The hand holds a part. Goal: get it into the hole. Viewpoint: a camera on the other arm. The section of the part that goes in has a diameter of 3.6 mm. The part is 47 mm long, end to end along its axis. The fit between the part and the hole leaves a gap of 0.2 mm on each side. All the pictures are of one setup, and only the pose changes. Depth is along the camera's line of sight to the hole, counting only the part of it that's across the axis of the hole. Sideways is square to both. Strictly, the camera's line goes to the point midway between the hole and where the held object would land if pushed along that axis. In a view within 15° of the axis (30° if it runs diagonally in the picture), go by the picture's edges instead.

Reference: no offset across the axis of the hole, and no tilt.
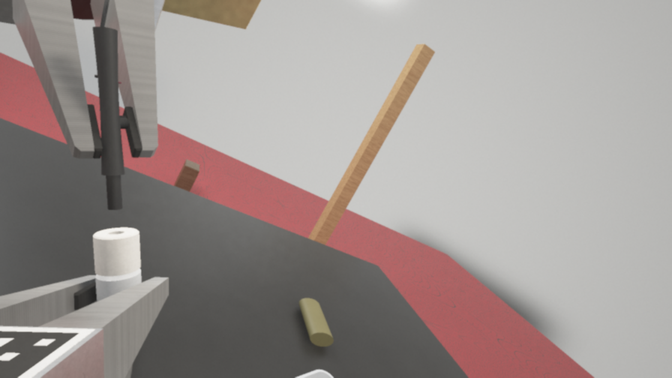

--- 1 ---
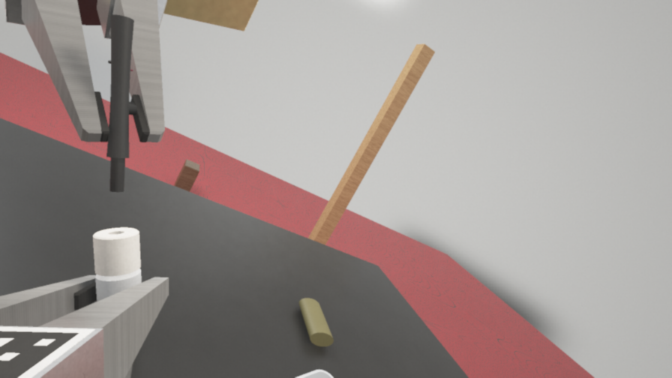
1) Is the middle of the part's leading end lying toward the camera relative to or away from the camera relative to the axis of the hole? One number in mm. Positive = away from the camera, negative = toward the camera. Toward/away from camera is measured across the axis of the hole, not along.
3.3
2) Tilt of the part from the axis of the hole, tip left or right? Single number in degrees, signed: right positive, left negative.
-4
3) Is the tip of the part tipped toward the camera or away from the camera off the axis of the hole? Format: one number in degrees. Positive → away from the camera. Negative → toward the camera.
-1

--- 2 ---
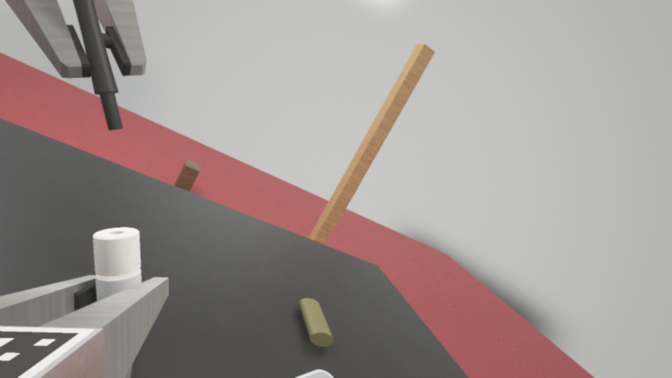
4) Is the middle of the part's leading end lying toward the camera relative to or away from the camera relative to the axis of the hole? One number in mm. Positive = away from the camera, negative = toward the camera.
0.2
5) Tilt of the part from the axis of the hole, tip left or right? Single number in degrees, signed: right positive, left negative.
10

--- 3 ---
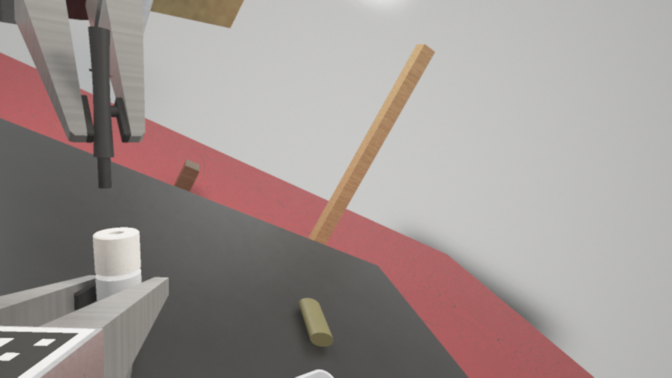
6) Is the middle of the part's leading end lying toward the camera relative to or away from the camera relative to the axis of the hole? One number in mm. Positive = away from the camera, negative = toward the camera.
17.7
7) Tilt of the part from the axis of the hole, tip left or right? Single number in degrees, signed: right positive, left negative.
-1
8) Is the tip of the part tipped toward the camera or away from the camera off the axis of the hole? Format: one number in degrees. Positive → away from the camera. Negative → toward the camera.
0

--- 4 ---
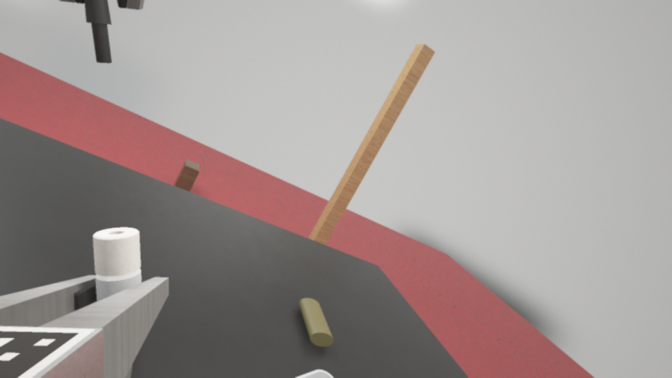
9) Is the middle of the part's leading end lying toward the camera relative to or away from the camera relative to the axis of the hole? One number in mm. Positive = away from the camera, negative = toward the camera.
3.2
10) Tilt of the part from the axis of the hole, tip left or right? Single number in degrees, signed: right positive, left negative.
4
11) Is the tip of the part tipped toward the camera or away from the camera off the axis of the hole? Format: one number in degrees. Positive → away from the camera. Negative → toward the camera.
11

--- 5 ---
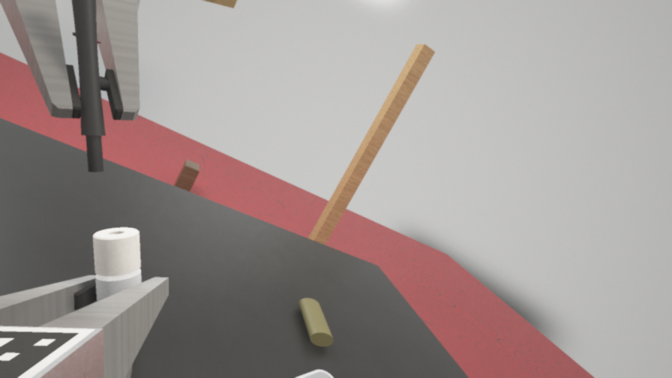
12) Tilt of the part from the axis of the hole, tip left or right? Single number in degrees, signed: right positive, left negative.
1
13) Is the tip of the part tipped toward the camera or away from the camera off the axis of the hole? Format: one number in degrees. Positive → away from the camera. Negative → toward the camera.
-2

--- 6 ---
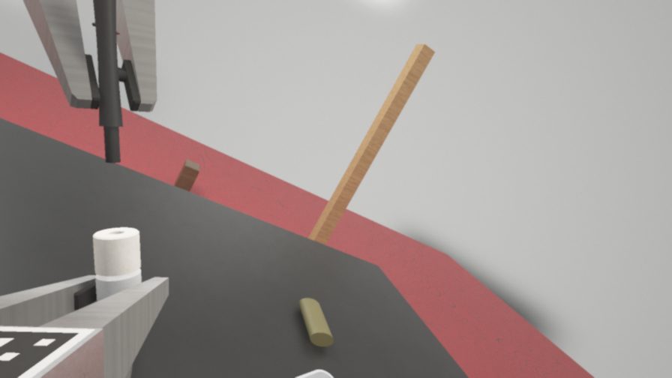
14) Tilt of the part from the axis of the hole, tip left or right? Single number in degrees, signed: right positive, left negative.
0
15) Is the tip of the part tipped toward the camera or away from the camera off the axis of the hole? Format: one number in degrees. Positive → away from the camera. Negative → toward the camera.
0

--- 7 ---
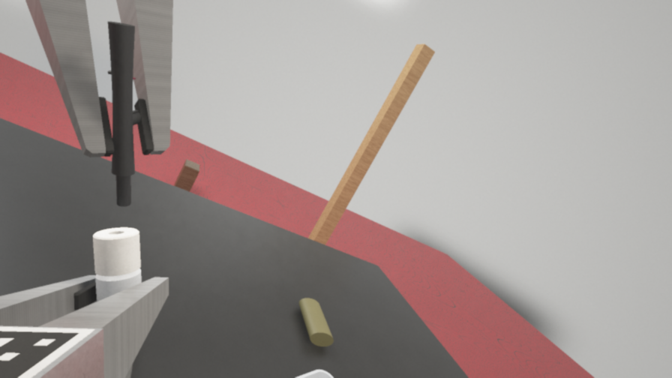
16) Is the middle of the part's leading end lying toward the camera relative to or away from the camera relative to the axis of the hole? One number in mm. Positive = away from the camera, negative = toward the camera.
0.5
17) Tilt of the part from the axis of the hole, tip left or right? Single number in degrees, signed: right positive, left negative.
-2
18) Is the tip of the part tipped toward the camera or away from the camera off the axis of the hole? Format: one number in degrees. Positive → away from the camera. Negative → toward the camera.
16
